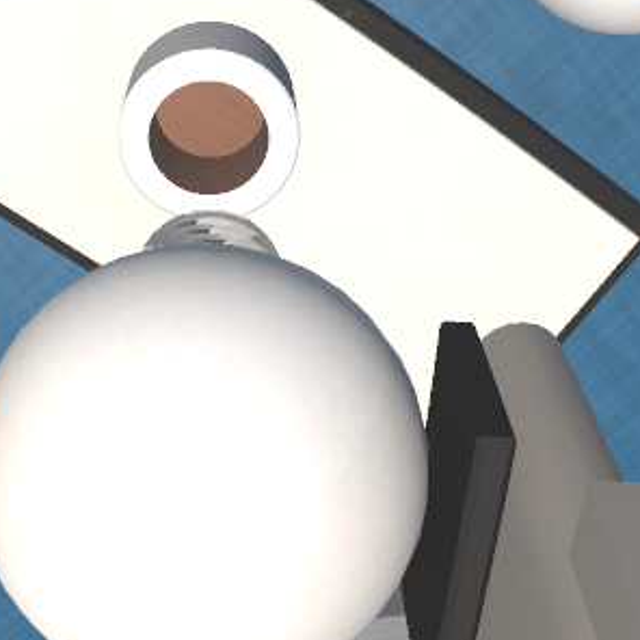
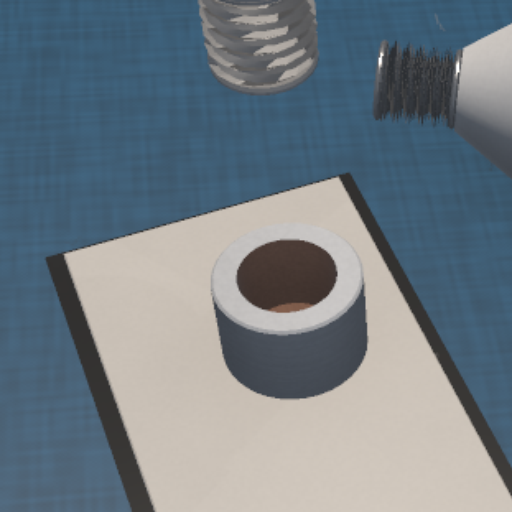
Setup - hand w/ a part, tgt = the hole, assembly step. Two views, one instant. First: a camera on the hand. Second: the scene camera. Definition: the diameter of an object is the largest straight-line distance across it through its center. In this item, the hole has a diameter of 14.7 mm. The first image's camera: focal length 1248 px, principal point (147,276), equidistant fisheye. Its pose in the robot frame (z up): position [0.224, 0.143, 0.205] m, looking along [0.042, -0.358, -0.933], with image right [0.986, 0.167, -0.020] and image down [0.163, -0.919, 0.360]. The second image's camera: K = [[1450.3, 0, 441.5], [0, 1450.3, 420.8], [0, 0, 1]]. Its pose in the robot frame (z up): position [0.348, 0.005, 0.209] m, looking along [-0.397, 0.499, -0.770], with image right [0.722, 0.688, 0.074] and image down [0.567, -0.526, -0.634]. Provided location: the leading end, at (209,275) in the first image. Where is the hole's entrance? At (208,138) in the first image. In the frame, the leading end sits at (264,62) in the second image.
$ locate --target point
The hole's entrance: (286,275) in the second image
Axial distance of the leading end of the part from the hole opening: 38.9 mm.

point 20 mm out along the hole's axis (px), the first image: (205,198)
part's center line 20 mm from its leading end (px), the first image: (204,382)
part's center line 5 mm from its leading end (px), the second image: (260,29)
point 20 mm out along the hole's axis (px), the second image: (274,172)
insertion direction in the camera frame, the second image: [0.00, 0.61, 0.79]
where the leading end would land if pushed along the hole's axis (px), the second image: (290,278)
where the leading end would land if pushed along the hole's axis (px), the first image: (215,140)
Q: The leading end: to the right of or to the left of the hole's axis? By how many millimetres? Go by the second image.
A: 0 mm
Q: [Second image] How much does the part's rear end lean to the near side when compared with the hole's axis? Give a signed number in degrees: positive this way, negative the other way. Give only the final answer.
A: 0
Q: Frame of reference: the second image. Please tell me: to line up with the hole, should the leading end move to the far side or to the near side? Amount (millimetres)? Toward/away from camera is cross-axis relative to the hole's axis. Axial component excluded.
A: 1 mm to the far side
